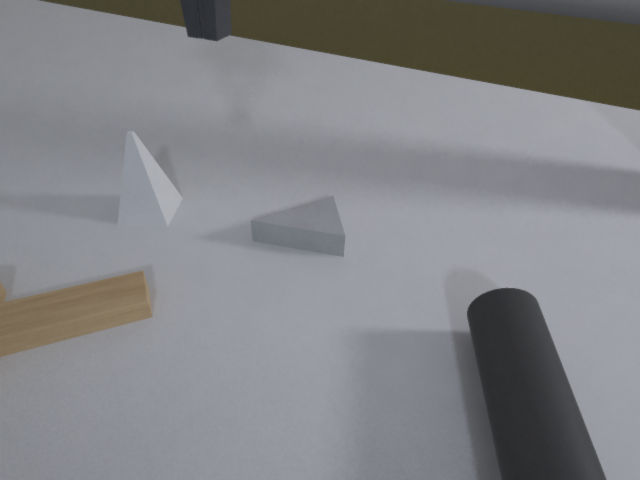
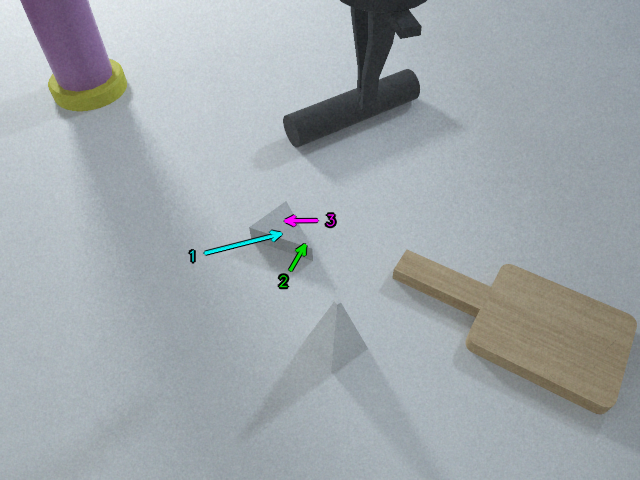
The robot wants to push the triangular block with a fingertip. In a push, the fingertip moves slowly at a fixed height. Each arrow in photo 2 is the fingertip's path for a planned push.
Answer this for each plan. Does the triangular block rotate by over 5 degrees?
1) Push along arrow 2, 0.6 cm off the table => Yes.
